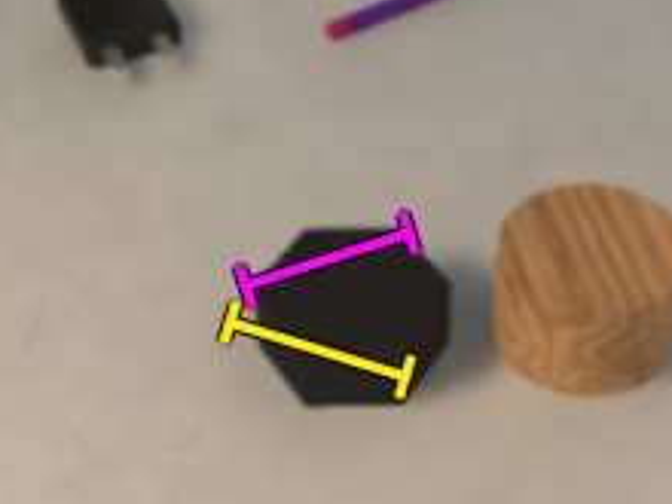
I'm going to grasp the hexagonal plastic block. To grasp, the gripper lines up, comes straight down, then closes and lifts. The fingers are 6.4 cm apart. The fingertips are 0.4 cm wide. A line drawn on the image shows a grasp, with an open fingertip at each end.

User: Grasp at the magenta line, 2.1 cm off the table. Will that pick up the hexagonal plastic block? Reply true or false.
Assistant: false
